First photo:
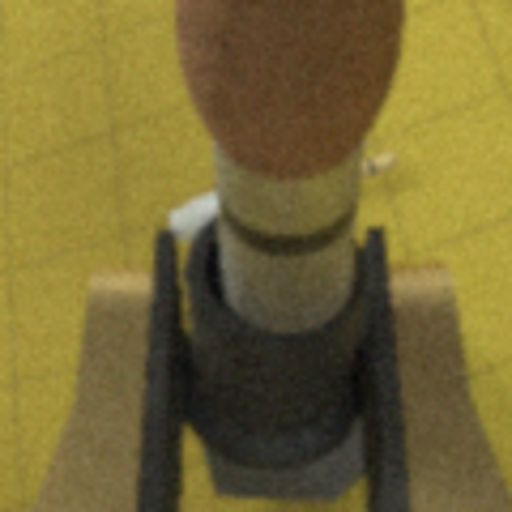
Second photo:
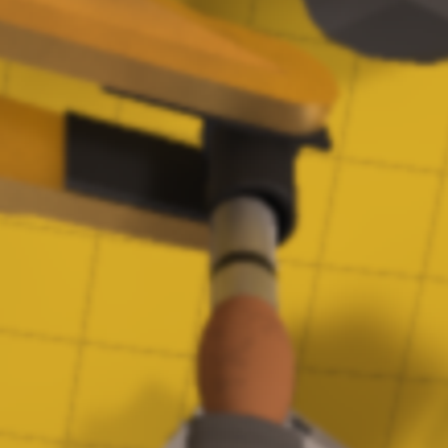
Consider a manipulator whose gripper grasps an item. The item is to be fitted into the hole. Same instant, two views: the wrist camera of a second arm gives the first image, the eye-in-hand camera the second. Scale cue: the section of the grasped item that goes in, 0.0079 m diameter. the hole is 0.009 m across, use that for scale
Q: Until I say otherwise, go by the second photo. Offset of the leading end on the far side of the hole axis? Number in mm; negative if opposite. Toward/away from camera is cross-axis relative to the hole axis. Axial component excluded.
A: +0.3
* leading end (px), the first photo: (287, 280)
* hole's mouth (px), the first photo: (275, 266)
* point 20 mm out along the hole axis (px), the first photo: (279, 98)
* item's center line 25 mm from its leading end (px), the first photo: (289, 57)
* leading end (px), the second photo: (242, 222)
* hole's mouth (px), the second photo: (253, 219)
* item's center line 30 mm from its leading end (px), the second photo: (245, 382)
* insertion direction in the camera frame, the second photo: [0.00, -0.42, 0.91]
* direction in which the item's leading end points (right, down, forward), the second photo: [-0.01, -0.41, 0.91]
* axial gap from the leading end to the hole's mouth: 0.2 mm
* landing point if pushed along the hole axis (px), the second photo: (242, 221)
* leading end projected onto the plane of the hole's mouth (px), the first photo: (287, 281)
